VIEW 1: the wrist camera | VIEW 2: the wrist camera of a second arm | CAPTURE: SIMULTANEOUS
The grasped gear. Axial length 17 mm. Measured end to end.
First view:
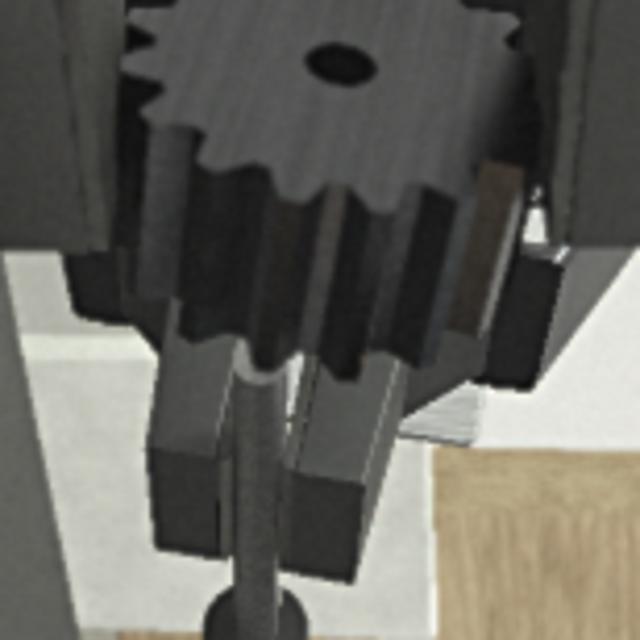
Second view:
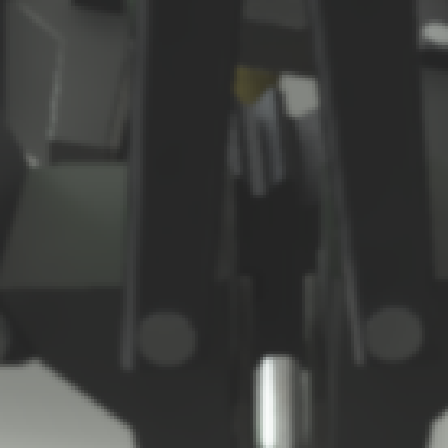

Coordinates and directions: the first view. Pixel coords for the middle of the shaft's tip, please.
(260, 359)
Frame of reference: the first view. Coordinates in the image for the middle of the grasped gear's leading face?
(310, 233)
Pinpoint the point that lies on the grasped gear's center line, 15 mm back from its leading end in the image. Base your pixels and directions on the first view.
(336, 89)
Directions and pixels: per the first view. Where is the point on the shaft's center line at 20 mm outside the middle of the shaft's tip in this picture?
(263, 226)
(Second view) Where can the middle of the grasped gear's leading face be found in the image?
(246, 288)
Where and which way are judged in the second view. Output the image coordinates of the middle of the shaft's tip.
(280, 376)
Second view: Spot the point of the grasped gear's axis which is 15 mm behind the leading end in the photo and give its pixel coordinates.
(238, 210)
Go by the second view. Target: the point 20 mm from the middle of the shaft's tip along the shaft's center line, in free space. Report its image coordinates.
(279, 286)
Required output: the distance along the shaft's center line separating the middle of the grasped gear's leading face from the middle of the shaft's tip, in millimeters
20.5 mm
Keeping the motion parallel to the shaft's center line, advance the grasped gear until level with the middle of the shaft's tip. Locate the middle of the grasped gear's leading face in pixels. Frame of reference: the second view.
(245, 379)
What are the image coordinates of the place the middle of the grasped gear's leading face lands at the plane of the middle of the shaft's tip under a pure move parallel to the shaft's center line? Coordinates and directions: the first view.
(303, 370)
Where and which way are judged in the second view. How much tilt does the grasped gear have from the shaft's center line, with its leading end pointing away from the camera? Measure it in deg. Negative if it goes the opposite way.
12
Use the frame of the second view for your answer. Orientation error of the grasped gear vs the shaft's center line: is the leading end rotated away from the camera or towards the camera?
Away
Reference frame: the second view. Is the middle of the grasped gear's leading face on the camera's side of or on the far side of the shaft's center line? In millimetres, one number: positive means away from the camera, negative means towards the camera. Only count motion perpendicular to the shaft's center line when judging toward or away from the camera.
0.4
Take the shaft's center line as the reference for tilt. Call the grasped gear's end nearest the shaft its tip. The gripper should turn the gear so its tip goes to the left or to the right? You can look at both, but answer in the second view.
So the tip goes to the left.
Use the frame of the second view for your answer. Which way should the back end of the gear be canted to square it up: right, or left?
It should be canted right.
